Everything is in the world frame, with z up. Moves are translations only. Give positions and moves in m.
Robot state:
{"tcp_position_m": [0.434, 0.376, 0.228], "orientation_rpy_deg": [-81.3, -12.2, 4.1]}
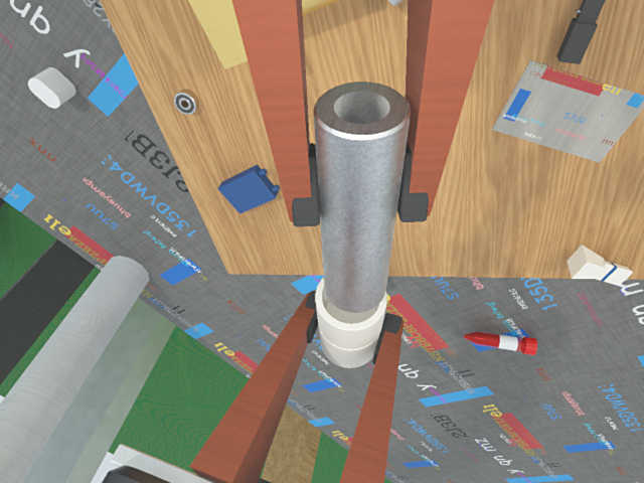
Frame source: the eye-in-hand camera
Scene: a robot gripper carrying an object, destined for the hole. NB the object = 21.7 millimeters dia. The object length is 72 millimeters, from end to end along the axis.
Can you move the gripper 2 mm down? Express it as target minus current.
[0.000, 0.000, -0.002]
